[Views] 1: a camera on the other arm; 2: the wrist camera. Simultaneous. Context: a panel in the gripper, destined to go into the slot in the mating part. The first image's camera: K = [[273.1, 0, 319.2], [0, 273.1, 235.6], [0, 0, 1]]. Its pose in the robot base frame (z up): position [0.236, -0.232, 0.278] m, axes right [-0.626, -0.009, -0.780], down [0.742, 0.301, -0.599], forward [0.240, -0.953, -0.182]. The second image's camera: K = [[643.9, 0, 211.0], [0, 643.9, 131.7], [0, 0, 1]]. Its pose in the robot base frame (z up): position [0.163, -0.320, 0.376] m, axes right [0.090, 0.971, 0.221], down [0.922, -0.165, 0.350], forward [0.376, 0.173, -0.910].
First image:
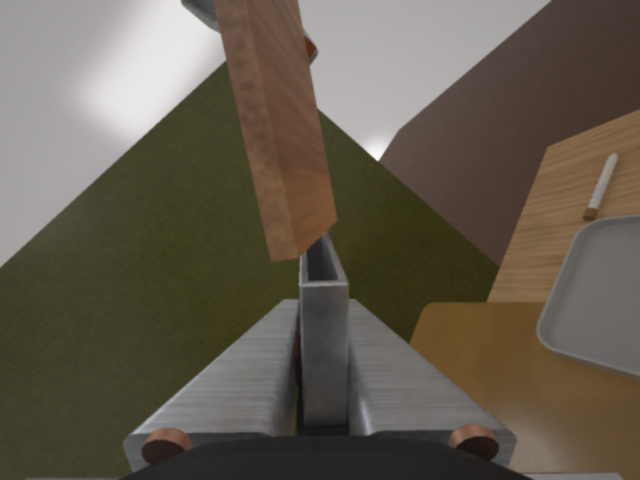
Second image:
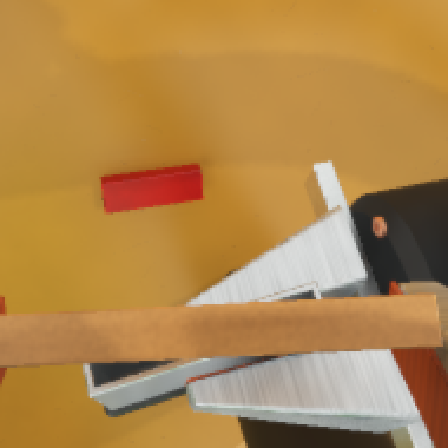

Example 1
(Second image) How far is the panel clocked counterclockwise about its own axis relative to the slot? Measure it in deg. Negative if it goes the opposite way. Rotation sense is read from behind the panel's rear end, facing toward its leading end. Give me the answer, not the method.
-14.5
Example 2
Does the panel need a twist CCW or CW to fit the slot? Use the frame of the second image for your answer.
It needs a 14.5° twist CCW.
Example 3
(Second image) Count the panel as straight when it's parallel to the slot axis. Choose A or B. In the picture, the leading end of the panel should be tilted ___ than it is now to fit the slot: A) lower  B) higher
A
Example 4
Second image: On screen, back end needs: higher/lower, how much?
Higher, 10.5°
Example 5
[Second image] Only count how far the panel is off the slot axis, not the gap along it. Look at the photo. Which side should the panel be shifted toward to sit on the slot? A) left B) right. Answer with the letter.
A
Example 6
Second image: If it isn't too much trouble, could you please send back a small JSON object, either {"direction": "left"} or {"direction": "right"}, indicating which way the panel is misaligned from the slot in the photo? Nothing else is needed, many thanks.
{"direction": "right"}
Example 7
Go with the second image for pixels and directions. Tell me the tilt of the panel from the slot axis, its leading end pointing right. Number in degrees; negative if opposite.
1.4
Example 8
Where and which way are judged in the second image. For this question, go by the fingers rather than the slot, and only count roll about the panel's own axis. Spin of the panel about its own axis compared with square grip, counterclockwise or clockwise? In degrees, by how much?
0.5° counterclockwise
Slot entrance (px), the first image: (317, 245)
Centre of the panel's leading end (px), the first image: (315, 234)
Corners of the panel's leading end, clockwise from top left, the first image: (271, 262), (323, 223), (337, 220), (298, 258)
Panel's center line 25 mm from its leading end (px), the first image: (296, 140)
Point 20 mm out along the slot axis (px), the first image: (316, 171)
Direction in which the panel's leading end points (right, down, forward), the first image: [0.19, 0.97, 0.15]
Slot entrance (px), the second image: (207, 336)
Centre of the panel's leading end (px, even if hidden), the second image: (214, 334)
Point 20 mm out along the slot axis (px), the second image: (205, 316)
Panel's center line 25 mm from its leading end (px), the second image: (209, 333)
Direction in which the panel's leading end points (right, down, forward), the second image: [0.04, 0.30, 0.95]
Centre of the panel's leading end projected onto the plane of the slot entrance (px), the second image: (214, 337)
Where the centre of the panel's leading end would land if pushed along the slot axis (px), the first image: (315, 247)
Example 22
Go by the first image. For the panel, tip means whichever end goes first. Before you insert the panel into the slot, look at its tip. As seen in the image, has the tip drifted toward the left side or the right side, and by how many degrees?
The right side, 9.8 degrees
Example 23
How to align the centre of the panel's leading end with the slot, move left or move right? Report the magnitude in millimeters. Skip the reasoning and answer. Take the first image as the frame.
0.5 mm right
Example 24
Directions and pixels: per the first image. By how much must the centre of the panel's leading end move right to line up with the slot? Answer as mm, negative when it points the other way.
0.5
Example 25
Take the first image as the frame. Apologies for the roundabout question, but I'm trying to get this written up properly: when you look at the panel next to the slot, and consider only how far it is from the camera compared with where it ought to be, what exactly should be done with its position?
Move it farther from the camera
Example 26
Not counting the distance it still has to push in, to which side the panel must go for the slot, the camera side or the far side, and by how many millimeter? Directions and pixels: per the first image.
To the far side, 1.5 mm.
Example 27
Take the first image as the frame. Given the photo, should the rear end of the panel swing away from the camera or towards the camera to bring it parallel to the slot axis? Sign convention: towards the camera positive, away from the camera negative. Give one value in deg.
4.0
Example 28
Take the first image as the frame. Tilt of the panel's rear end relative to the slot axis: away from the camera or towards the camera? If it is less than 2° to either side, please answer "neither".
Away
